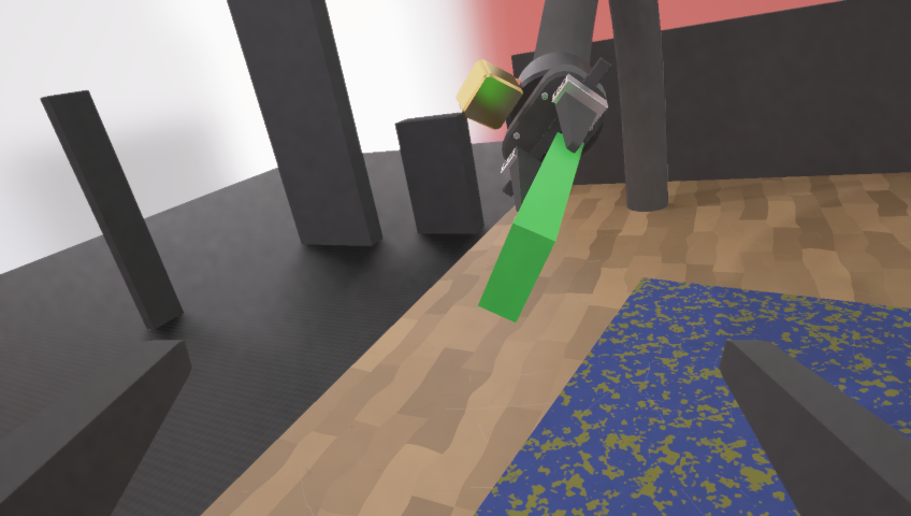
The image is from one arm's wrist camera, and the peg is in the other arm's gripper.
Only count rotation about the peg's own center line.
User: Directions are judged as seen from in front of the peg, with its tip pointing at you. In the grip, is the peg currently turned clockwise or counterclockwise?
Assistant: Counterclockwise
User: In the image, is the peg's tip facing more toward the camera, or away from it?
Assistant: Toward
